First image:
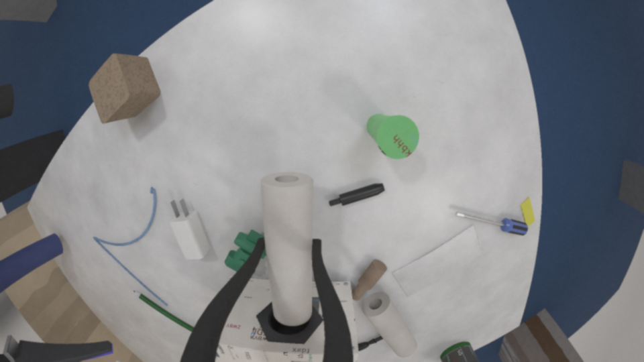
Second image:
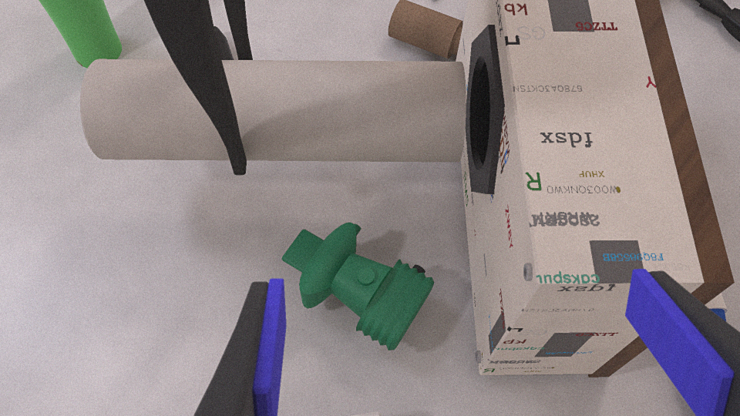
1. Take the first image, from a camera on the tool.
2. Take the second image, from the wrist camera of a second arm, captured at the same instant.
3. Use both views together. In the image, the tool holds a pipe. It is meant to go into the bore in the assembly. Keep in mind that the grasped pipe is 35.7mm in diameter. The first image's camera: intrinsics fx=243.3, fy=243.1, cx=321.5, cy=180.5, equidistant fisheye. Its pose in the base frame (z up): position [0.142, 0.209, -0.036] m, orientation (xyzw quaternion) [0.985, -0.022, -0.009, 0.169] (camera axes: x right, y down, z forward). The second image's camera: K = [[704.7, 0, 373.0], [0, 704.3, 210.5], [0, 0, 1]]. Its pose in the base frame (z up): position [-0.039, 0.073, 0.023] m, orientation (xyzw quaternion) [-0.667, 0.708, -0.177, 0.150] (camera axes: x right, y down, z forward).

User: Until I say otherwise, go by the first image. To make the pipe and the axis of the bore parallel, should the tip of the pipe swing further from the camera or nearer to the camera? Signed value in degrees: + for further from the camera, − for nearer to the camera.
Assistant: 1

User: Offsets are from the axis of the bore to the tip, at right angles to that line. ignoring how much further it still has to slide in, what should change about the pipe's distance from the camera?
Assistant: make it closer

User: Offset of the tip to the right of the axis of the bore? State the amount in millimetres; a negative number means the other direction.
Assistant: 4

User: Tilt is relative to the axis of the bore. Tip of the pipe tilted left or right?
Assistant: Left

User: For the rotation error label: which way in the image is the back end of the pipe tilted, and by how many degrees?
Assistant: Right, 2°
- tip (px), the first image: x=292, y=311
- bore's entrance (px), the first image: x=288, y=318
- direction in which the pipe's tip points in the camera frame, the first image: [-0.03, 0.95, 0.31]
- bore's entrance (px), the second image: x=479, y=114
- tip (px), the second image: x=459, y=112
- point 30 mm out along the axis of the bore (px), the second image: x=393, y=114
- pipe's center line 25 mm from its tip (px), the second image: x=390, y=111
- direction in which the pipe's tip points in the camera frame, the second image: [1.00, 0.01, 0.00]
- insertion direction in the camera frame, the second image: [1.00, -0.01, 0.03]
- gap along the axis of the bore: 6 mm
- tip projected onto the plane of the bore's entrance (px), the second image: x=476, y=112
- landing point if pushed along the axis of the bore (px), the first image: x=293, y=315
